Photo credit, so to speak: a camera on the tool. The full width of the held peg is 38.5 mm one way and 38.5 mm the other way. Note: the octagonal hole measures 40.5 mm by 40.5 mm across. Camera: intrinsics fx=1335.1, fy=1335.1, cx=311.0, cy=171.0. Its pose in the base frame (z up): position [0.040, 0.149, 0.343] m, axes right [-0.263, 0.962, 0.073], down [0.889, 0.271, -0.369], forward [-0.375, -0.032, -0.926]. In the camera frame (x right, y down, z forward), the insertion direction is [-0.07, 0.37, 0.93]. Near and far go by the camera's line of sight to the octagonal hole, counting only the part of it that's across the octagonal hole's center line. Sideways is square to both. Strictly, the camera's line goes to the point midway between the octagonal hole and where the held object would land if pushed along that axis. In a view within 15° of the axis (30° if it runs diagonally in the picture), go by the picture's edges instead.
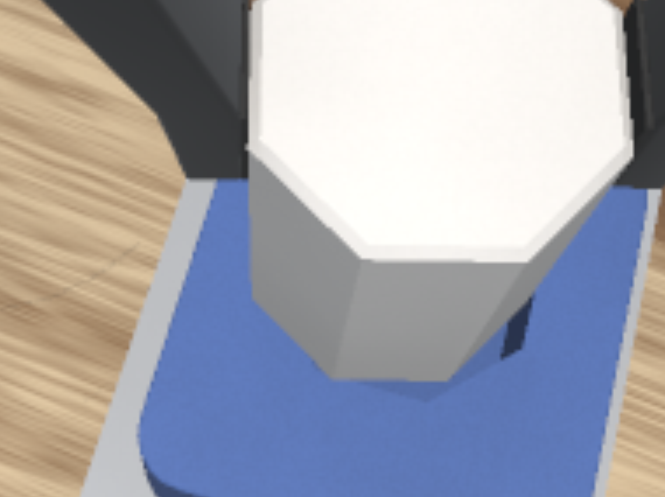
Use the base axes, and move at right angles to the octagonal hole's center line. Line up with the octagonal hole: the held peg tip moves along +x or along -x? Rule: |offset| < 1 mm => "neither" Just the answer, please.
-x

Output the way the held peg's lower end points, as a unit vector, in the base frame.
[-0.04, 0.03, -1.00]

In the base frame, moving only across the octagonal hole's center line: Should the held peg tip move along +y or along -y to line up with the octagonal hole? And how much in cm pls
0.34 cm +y

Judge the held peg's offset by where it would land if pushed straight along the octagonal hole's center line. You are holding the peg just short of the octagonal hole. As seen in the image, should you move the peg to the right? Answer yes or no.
Yes

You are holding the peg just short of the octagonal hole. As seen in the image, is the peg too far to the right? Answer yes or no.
No

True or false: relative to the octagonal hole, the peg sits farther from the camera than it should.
False

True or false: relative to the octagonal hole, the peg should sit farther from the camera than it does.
True

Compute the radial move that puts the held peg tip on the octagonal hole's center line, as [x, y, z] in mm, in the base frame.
[-3.0, 3.4, 0.0]

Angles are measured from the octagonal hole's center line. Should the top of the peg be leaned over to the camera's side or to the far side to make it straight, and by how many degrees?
To the far side, 2 degrees.

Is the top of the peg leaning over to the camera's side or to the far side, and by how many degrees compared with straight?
To the camera's side, 2 degrees.

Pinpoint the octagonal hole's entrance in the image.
(404, 259)

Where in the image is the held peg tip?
(387, 248)

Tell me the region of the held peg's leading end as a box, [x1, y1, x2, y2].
[260, 130, 514, 374]

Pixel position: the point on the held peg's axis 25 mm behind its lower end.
(405, 190)

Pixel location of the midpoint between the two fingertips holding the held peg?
(425, 122)

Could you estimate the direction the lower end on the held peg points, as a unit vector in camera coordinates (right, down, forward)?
[-0.04, 0.35, 0.94]

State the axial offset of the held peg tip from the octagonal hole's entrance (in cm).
1.12

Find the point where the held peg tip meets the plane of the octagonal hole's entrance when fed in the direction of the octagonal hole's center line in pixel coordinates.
(378, 271)

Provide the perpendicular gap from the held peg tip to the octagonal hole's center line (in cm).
0.45
